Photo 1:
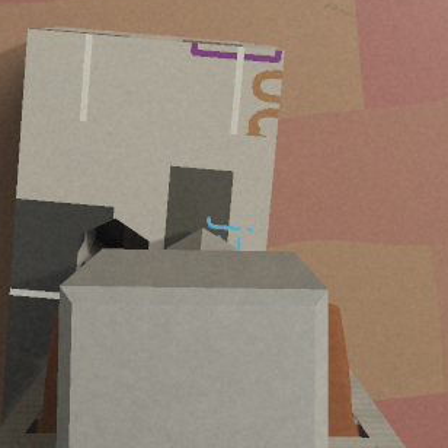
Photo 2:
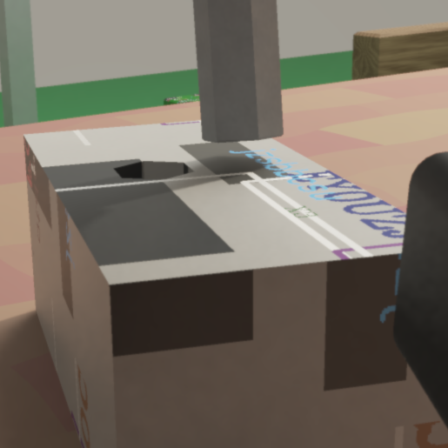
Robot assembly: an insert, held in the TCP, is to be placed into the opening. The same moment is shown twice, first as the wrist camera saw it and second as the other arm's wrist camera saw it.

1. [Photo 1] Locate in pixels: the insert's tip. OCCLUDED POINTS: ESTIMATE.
[202, 268]
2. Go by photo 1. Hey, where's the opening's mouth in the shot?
[112, 258]
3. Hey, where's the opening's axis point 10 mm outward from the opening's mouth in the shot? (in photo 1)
[105, 274]
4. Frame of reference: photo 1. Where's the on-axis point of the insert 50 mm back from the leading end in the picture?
[198, 326]
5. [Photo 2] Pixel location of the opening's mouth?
[153, 169]
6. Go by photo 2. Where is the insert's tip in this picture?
[242, 138]
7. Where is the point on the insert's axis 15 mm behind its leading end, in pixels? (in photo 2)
[236, 42]
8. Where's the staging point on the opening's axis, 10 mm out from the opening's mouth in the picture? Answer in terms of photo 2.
[151, 106]
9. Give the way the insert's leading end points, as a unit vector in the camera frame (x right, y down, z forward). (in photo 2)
[0.08, 0.98, 0.16]
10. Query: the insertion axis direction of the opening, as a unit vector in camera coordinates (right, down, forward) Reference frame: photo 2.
[0.04, 0.95, 0.30]
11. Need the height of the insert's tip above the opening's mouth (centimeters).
0.4 cm
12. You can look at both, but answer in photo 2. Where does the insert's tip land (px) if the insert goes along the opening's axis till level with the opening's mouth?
[242, 161]
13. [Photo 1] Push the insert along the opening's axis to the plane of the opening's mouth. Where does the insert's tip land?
[202, 262]
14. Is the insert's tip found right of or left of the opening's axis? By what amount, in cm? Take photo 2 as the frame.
right, 1.4 cm
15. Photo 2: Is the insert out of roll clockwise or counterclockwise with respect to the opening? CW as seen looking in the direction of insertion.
counterclockwise
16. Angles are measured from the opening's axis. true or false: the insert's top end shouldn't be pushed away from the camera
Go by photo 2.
true
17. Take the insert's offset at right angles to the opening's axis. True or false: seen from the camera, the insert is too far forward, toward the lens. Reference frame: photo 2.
False
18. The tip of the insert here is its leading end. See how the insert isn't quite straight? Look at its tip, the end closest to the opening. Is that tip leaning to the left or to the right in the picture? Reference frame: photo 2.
Right
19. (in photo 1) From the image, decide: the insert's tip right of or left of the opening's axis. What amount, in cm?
right, 1.5 cm
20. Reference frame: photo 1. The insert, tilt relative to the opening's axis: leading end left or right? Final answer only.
right
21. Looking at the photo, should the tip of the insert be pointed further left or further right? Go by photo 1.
It should be pointed further left.
